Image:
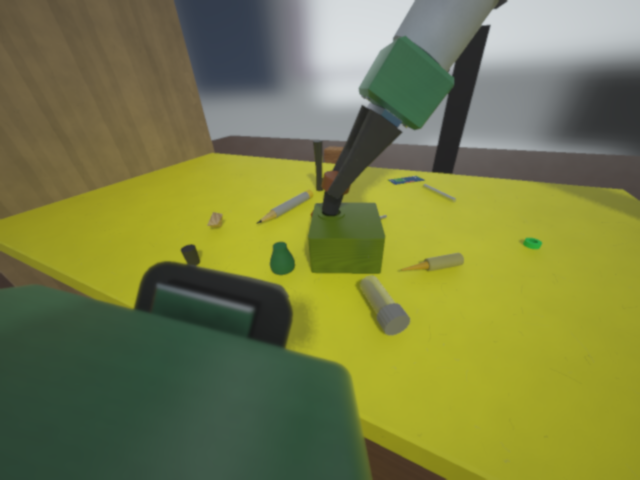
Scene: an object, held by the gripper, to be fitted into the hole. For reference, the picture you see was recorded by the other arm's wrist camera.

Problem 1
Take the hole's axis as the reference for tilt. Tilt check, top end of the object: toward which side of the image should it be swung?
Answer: Left
